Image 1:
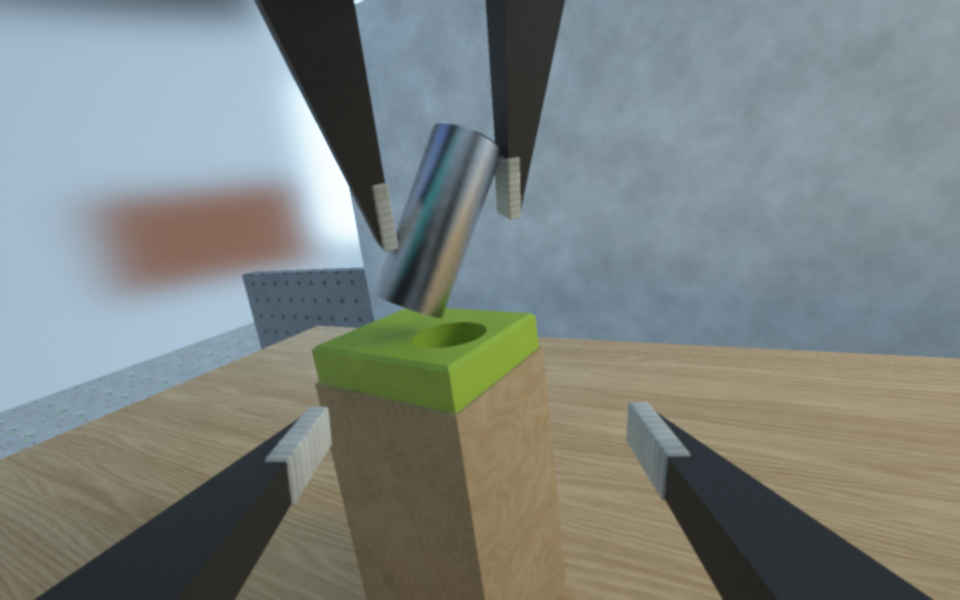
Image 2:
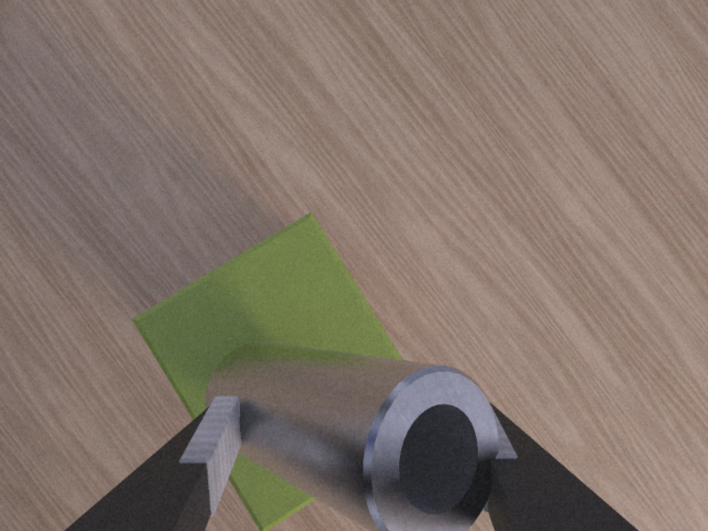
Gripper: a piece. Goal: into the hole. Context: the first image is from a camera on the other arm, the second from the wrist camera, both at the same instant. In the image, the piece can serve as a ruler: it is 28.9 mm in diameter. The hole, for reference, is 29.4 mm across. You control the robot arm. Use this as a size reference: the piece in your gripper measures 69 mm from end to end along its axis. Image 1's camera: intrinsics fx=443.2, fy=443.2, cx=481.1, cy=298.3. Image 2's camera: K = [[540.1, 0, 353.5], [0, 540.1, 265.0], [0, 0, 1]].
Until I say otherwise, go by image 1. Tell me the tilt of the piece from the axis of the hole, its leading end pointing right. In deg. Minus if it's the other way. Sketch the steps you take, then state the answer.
Leading end at [407, 305]
50 mm back along its center line: [451, 185]
If it were straight, that would be at [385, 174]
The difference has a component of 64.4 px right
At about 2.66 px/mm, that's 64.4 / 2.66 = 24.2 mm
Its rear end leans asin(24.2 / 50) = 29° that way, so its leading end points left
Answer: -29

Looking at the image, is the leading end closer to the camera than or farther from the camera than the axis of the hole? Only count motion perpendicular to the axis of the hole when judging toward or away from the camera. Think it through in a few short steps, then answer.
Image 1: leading end at [407, 305], hole at [449, 334]
Image 2: leading end at [258, 396], hole at [306, 420]
Let g be the gap along the axis, d the offset away from image 1's camera, and s the offset to the right in image 1
s ≈ -14.3 mm
In image 1 it looks 13.6 mm out along the axis: 0.95 g + 0.31 d + 0.01 s = 13.6
In image 2 it looks -5.1 mm out along the axis: 0.21 g - 0.96 d + 0.18 s = -5.1
Solving: g = 12.7 mm, d = 5.4 mm
Answer: Farther

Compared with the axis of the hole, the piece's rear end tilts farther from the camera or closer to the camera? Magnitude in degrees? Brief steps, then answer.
If it were straight, the piece would be seen about 76° from end-on
It's seen about 85° from end-on
Its rear end leans 85 - 76 = 9° farther from the camera, so its leading end points closer to the camera
Answer: Farther, 9 deg

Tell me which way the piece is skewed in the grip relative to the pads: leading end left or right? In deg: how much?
Left, 35 deg
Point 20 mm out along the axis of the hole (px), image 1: [442, 284]
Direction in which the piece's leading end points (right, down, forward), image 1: [-0.34, 0.94, 0.02]
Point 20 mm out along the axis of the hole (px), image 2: [304, 437]
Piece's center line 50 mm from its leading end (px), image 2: [370, 434]
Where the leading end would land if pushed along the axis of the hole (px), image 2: [263, 388]
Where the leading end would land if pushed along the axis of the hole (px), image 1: [413, 336]
